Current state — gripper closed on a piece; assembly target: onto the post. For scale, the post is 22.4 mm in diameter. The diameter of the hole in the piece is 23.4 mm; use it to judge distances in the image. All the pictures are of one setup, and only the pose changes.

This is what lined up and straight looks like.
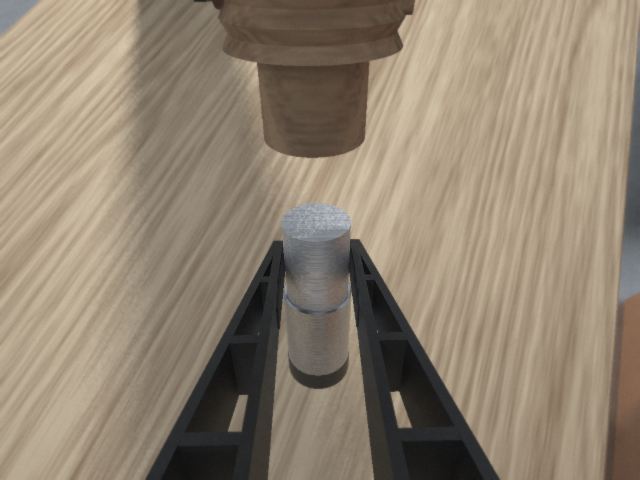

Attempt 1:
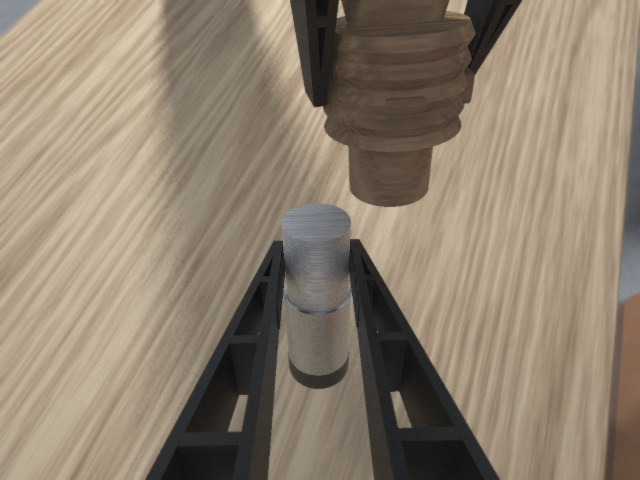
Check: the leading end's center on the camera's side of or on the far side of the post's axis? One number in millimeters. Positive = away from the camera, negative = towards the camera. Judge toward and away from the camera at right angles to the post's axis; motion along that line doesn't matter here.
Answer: 23
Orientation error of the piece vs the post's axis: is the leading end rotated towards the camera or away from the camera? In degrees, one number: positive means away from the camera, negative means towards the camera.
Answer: 1
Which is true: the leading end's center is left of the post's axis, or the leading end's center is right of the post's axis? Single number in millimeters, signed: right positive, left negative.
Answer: 24
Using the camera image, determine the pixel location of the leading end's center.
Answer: (388, 186)
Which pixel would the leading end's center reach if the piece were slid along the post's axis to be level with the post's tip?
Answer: (388, 188)
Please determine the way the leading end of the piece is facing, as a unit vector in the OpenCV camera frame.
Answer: [0.06, 0.79, 0.61]

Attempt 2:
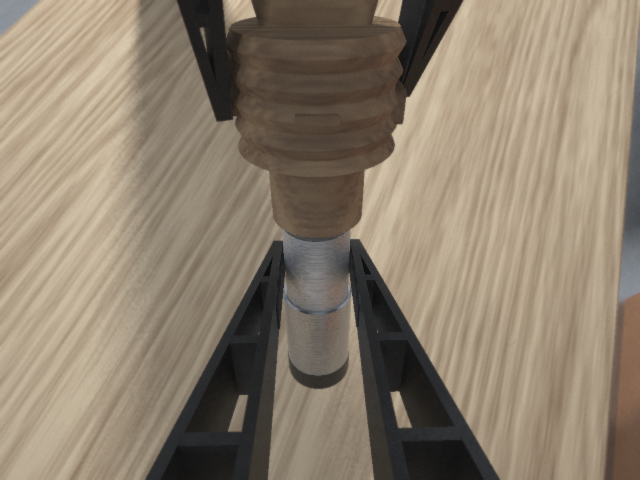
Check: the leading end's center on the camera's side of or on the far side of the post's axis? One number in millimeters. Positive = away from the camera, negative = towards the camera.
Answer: 0
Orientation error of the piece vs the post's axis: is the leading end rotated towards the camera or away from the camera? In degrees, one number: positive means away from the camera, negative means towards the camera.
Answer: 0
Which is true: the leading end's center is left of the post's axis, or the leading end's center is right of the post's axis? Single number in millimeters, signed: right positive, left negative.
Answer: 0
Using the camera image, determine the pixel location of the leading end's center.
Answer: (317, 212)
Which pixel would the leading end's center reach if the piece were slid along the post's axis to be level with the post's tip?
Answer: (317, 220)
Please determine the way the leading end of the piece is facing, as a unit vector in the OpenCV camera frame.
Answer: [0.01, 0.81, 0.59]

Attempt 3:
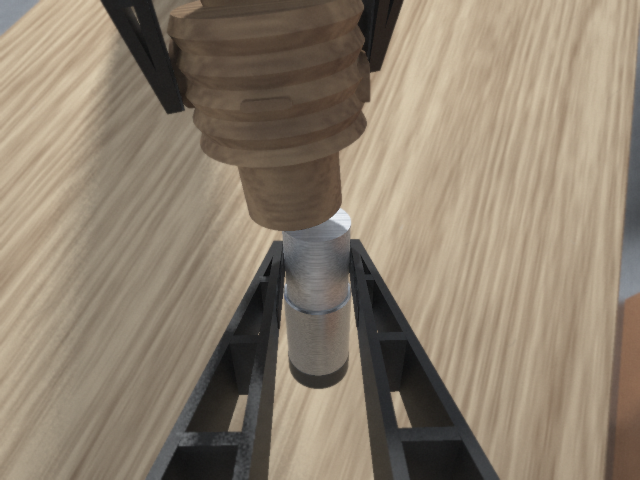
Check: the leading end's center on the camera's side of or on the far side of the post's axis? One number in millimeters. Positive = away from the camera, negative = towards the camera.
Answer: -4
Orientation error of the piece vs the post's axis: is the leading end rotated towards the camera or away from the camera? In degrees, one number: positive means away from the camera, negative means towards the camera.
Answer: 1
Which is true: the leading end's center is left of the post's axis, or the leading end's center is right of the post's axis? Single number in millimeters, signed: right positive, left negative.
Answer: -6
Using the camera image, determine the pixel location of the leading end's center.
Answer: (295, 203)
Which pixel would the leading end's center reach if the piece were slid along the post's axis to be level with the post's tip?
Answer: (296, 229)
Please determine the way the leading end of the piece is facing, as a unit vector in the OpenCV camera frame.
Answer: [0.09, 0.78, 0.61]

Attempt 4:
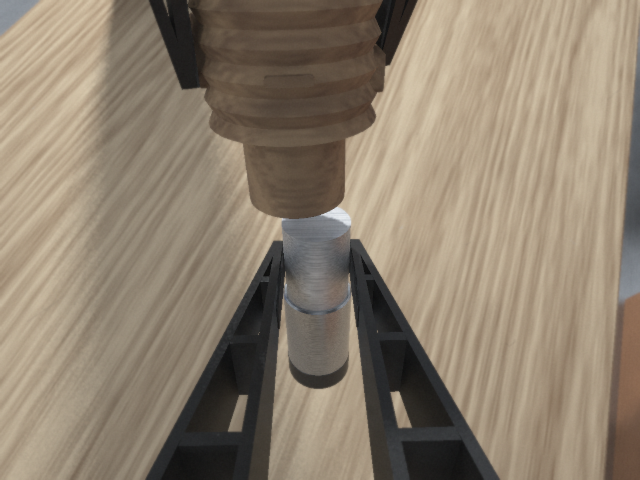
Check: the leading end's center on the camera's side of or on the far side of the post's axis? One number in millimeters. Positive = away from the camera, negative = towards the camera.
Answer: -3
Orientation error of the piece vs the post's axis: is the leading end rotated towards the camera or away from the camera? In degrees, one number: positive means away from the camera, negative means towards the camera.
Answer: -1
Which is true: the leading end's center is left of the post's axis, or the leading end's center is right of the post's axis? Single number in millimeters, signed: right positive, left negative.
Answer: -5
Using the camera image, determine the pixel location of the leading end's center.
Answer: (297, 194)
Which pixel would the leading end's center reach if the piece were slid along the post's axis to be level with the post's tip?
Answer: (299, 226)
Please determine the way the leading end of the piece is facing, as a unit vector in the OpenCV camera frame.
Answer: [0.02, 0.82, 0.57]

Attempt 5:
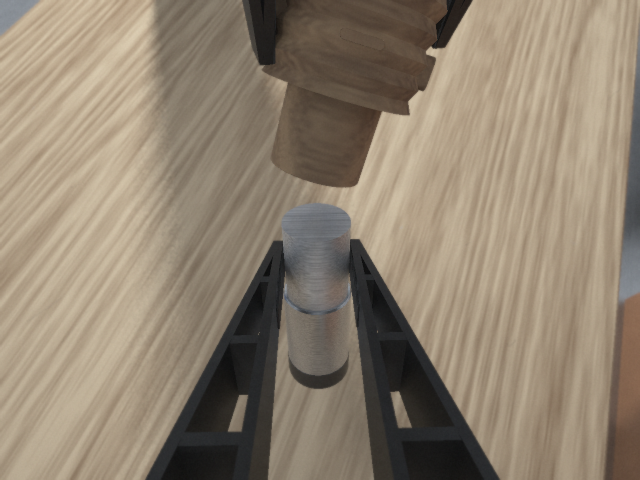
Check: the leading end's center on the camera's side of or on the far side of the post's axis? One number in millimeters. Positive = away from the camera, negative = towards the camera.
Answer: 6
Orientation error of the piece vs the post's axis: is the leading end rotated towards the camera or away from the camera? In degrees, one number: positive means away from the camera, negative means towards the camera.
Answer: -11
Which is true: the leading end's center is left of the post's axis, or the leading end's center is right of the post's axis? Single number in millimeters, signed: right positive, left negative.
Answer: 0
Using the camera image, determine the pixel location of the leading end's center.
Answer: (314, 169)
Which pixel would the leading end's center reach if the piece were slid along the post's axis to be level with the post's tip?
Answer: (315, 211)
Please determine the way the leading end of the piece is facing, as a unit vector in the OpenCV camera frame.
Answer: [-0.27, 0.87, 0.41]

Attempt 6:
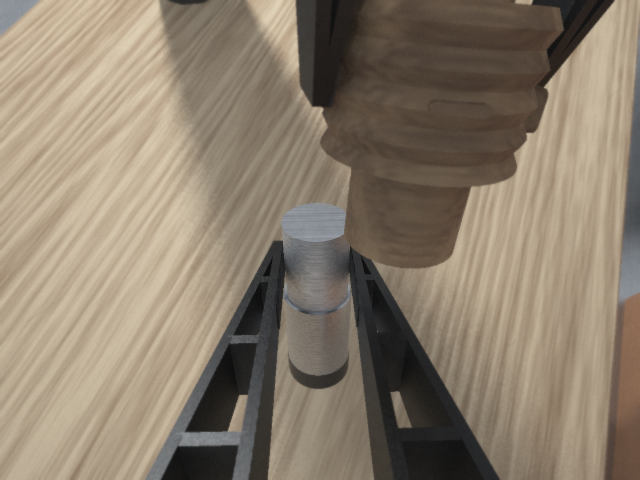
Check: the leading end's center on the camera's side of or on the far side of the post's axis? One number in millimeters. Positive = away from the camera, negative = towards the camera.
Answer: -22
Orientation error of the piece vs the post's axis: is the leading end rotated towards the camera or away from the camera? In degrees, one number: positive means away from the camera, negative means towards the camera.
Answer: -6
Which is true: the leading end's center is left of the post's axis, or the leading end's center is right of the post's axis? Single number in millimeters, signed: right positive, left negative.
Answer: 24
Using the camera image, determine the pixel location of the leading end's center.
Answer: (397, 238)
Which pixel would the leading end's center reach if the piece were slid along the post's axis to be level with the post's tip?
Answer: (393, 268)
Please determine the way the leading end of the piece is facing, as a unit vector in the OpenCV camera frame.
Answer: [-0.07, 0.86, 0.51]

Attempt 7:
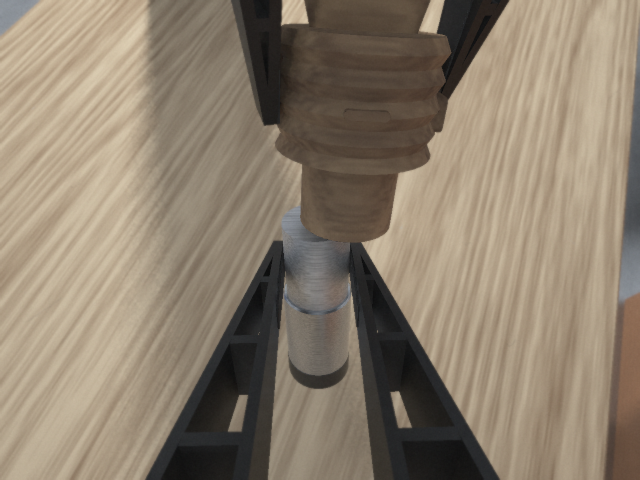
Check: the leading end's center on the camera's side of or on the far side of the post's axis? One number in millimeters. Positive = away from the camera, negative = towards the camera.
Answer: -2
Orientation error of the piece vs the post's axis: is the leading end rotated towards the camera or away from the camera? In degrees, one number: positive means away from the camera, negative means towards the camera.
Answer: -6
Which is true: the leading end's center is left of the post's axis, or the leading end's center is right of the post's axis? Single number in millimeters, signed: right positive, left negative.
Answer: 9
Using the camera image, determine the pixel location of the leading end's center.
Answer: (344, 220)
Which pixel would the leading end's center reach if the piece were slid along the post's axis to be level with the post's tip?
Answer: (344, 224)
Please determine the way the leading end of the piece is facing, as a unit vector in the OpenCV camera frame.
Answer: [-0.06, 0.86, 0.51]
